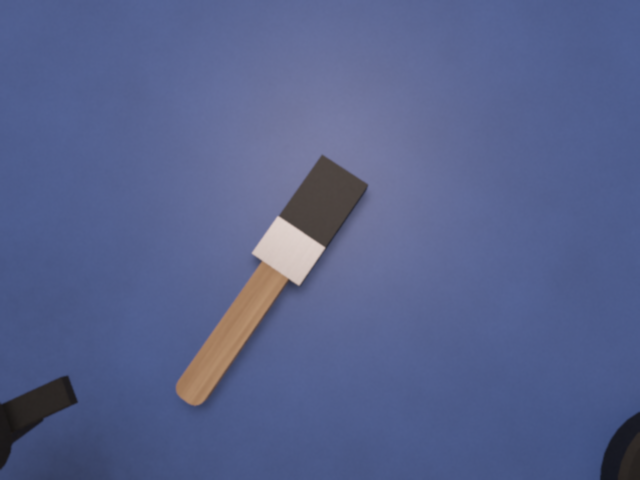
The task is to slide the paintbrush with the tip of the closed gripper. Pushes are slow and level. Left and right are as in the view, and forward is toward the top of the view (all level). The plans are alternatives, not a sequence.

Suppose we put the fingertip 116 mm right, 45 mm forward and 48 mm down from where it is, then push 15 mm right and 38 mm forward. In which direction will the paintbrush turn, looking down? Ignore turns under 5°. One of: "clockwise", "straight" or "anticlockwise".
anticlockwise

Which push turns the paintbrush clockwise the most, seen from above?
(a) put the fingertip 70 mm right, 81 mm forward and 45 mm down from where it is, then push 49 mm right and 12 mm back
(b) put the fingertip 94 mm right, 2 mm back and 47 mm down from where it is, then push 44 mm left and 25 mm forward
(b)

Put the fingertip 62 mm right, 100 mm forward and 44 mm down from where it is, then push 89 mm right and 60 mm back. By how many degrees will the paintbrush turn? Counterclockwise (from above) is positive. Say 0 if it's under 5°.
45

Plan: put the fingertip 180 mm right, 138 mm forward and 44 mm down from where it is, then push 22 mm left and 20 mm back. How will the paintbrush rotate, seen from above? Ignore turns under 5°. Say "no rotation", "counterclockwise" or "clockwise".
no rotation

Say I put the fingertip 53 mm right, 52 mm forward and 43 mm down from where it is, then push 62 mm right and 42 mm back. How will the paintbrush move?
It slides, and turns counterclockwise by about 35° (seen from above).

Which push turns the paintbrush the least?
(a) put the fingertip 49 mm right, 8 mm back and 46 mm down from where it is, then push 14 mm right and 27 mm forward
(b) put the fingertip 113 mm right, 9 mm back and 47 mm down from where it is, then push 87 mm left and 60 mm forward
(a)

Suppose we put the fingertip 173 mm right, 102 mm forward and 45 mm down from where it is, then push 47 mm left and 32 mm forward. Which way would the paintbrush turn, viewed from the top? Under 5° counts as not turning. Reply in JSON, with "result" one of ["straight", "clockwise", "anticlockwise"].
{"result": "anticlockwise"}

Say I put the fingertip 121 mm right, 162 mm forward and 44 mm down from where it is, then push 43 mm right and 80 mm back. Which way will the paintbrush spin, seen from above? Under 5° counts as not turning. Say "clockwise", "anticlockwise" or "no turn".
clockwise

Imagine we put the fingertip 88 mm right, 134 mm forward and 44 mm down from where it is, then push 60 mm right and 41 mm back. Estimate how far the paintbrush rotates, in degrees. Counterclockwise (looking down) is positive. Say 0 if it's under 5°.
-27
